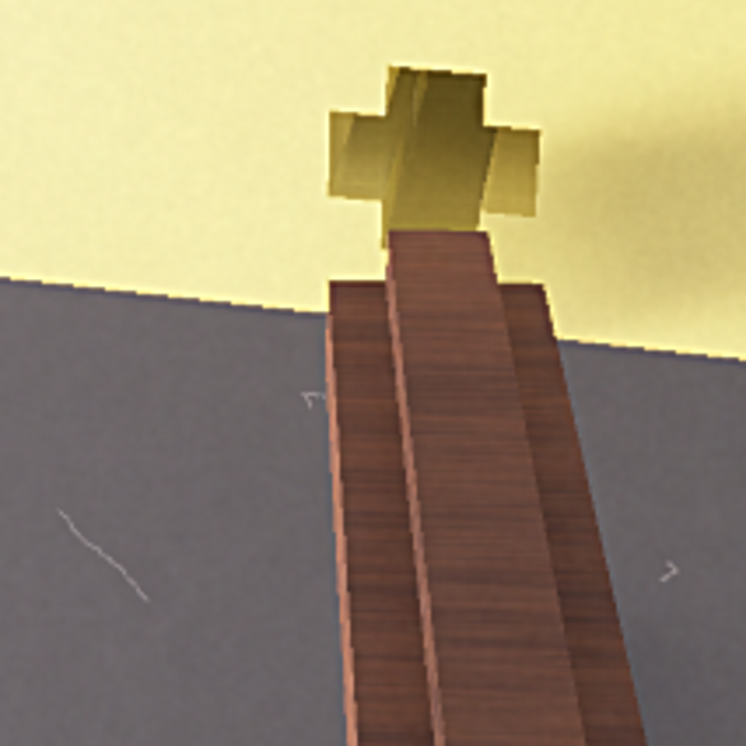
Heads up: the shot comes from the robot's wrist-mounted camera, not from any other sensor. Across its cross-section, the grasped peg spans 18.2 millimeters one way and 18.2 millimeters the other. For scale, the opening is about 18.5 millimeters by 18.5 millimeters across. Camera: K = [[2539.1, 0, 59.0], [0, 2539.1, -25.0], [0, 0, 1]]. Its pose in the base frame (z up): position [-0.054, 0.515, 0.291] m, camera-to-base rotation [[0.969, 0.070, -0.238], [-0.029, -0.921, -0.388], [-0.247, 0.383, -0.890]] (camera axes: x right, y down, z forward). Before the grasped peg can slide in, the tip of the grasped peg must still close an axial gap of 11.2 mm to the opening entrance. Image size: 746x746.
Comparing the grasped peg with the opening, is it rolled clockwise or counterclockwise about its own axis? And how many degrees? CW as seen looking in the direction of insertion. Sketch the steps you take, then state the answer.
Across its tip, its midline runs from (339, 316) to (527, 319)
Matched to the opening, that would run from (339, 316) to (527, 319)
So it's rolled about 0°
Answer: 0°
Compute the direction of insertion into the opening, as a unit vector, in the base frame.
[0.00, 0.00, -1.00]
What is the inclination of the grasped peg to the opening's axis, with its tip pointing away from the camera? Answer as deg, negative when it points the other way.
3
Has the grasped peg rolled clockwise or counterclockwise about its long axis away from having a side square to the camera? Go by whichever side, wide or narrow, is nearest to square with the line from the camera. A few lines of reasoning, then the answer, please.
Across its tip, its midline runs from (339, 316) to (527, 319)
Square to the camera, that would run from (339, 329) to (526, 307)
So it's rolled about 9° clockwise
Answer: clockwise
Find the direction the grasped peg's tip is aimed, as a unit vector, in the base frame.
[-0.18, -0.01, -0.98]
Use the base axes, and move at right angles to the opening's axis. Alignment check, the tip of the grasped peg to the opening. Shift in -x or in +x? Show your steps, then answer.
Move right ≈ -3.2 mm, along [0.98, -0.18, 0.00]
Move away from the camera ≈ -8.7 mm, along [-0.18, -0.98, 0.00]
x: -3.2 × 0.98 + -8.7 × -0.18 = -1.6 mm
Answer: -x
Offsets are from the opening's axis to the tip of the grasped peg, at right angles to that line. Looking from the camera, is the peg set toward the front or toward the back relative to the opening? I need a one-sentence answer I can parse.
It is set toward the back.
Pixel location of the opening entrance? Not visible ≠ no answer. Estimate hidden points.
(432, 163)
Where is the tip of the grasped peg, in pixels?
(432, 318)
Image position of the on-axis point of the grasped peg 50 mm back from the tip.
(483, 688)
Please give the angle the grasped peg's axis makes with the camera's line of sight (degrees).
30°
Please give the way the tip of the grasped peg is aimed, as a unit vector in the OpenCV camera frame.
[0.07, -0.38, 0.92]
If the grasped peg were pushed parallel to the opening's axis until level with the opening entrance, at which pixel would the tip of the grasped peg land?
(447, 255)
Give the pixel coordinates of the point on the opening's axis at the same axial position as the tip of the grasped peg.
(417, 222)
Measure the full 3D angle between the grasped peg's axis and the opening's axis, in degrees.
10°
